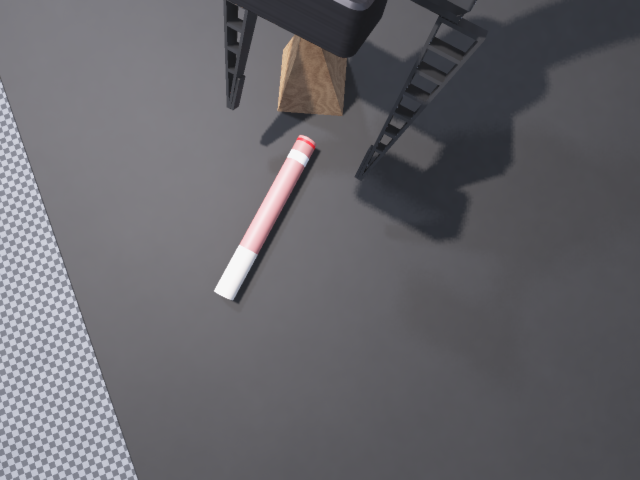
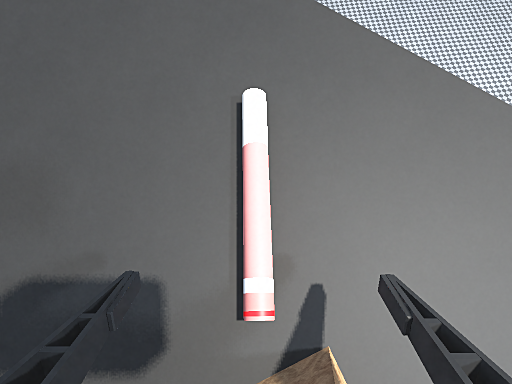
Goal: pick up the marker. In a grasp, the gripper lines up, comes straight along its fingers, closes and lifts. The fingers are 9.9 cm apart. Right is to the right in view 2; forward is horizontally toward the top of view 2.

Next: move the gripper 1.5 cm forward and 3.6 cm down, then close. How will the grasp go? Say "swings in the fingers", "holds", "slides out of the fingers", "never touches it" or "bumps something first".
holds
